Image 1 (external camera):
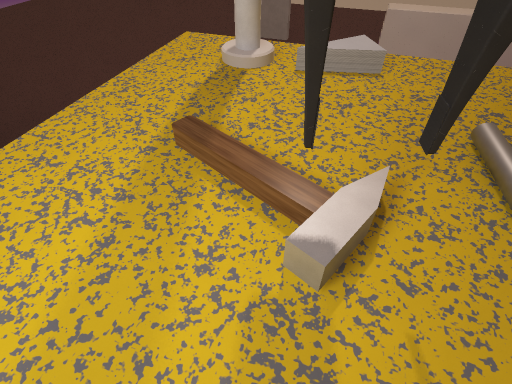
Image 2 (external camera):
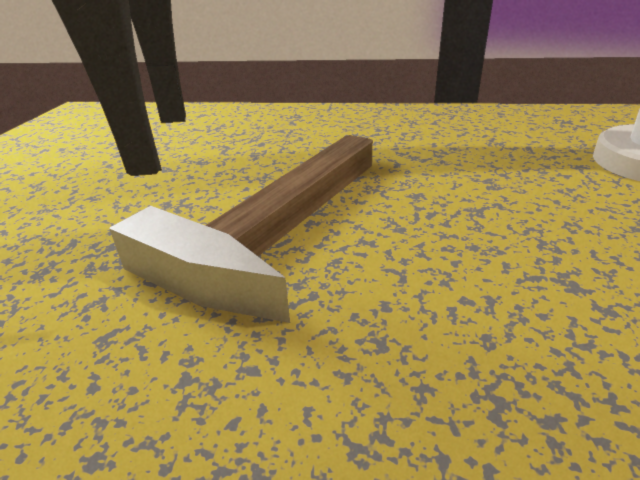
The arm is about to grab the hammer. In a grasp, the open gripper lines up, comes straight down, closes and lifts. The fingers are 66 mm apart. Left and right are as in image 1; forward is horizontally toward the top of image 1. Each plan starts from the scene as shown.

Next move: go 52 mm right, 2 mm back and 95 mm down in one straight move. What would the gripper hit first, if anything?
The hammer

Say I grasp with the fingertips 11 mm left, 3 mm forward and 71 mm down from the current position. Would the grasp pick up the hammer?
No.

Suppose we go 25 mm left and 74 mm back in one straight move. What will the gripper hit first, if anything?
Nothing
